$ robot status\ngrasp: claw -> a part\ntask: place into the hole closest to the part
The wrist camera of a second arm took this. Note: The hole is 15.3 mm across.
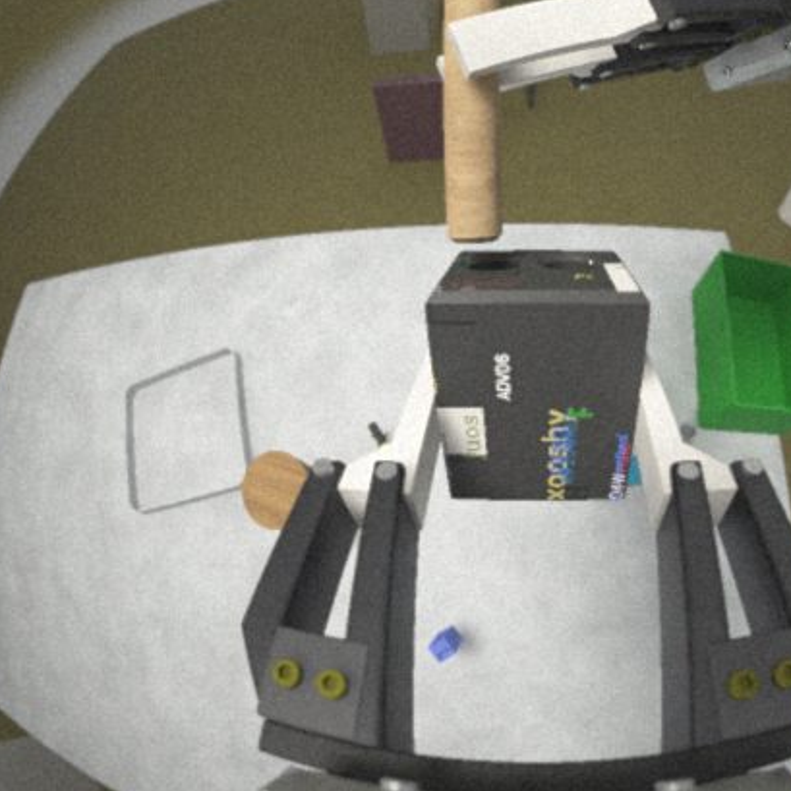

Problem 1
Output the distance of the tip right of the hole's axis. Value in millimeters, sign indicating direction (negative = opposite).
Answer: -4.9
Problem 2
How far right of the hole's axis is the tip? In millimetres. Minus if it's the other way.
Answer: -4.9
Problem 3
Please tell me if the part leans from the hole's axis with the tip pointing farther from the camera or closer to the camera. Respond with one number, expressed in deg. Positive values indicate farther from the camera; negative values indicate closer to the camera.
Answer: -6
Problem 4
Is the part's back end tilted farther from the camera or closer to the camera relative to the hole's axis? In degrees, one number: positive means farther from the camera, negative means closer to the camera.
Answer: 6
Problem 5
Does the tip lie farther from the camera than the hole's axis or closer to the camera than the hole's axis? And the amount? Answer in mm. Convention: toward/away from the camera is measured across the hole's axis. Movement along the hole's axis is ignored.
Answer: Closer, 1.3 mm
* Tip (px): (475, 241)
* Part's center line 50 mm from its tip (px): (471, 62)
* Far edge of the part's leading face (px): (475, 239)
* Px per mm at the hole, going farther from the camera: 0.9
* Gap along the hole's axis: 6.3 mm
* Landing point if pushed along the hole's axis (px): (476, 263)
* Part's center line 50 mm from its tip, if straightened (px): (471, 57)
